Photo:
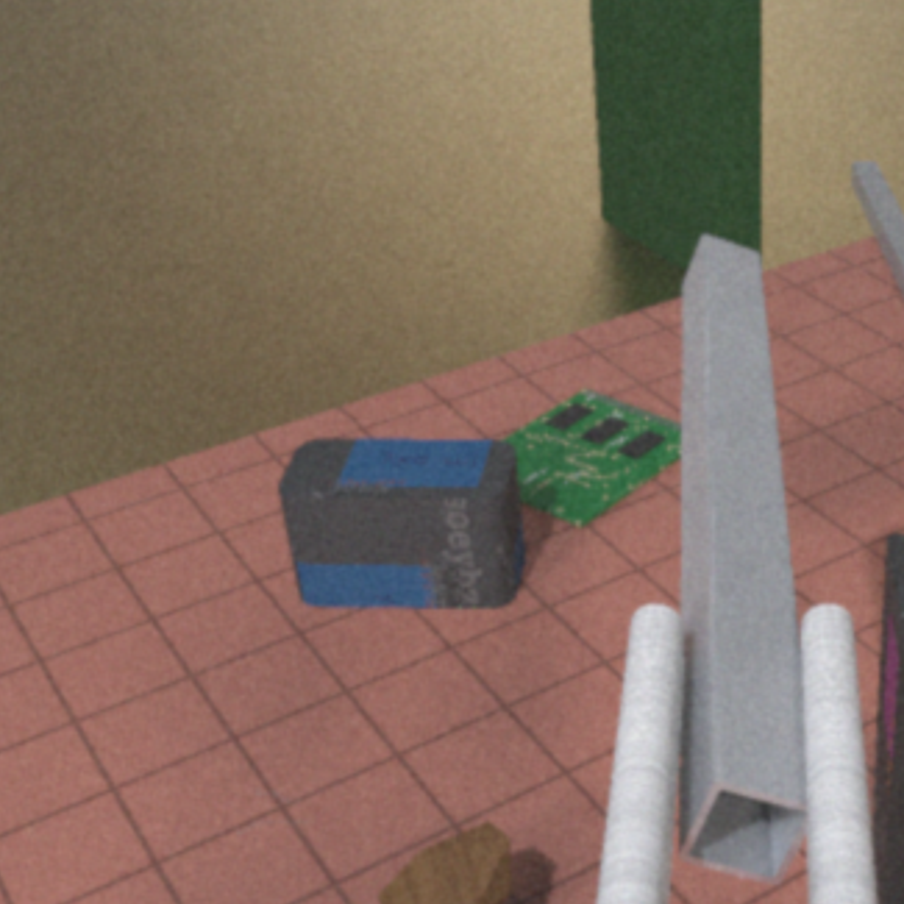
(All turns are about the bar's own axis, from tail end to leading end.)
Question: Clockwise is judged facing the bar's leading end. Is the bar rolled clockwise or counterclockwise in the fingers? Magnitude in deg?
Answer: counterclockwise, 21°
